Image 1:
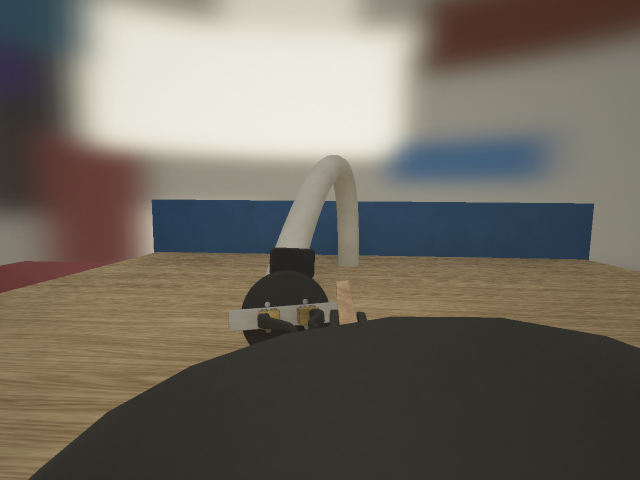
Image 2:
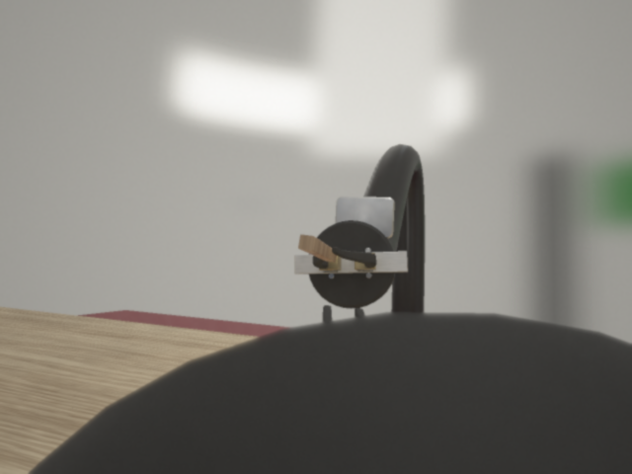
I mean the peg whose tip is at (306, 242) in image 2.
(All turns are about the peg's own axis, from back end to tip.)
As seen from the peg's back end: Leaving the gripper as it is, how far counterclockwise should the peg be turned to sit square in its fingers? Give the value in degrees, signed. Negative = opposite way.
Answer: -9.4
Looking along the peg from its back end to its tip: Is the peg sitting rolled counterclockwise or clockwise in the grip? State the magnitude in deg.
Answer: 9.4° counterclockwise
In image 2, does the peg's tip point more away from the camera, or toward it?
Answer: toward
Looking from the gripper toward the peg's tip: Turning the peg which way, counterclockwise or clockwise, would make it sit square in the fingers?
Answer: clockwise
